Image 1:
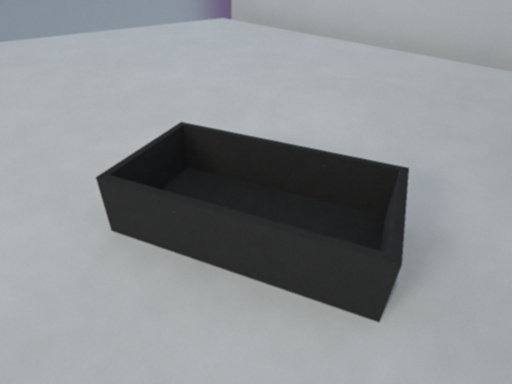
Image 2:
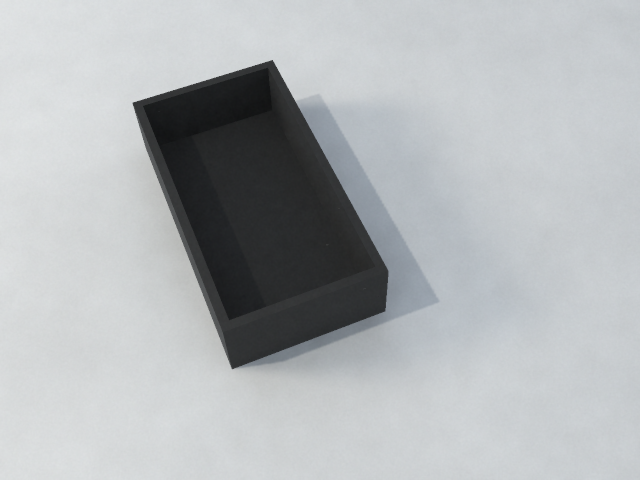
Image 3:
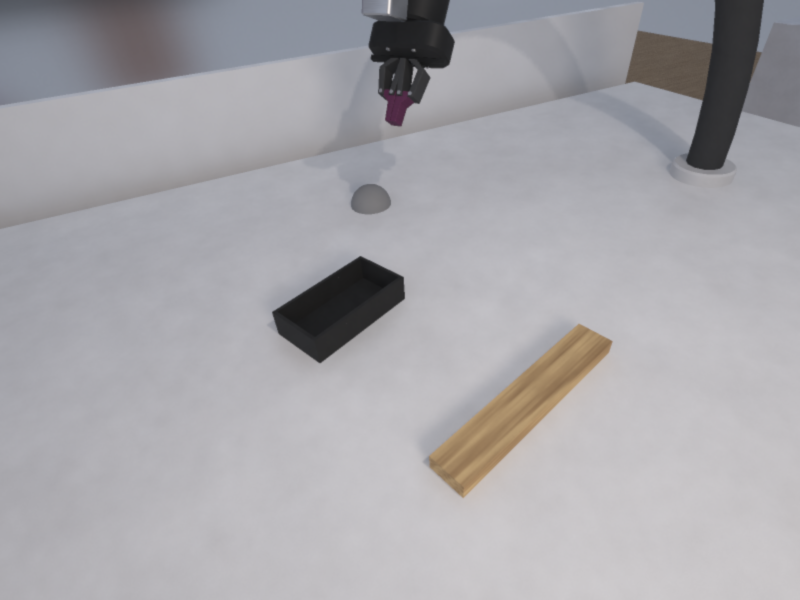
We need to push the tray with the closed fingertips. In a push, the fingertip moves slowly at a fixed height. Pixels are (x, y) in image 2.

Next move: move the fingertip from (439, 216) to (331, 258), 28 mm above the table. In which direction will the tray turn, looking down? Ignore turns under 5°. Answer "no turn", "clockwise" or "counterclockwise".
clockwise
